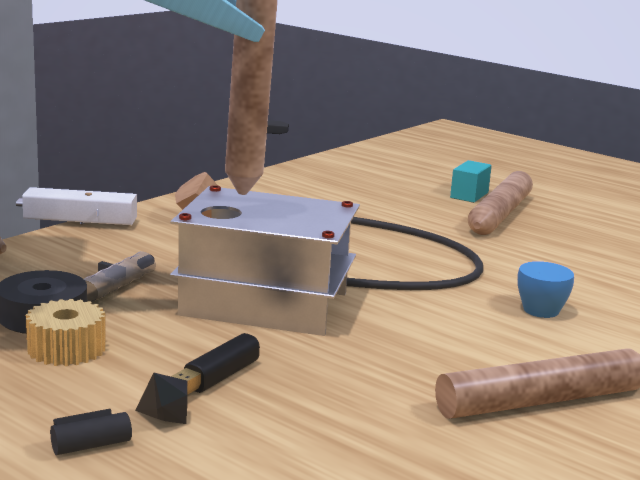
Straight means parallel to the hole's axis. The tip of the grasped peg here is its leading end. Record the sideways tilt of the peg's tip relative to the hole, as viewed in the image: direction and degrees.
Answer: Left, 2°

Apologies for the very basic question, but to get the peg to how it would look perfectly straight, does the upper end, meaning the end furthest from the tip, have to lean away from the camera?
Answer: Yes

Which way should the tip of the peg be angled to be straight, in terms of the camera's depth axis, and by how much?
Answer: Toward the camera, 2°

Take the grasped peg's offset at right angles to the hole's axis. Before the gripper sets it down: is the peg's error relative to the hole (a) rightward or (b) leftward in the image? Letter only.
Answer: a

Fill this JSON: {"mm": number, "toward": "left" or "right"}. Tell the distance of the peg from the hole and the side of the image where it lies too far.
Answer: {"mm": 9.9, "toward": "right"}

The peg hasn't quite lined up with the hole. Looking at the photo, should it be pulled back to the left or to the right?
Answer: It should be pulled back to the left.
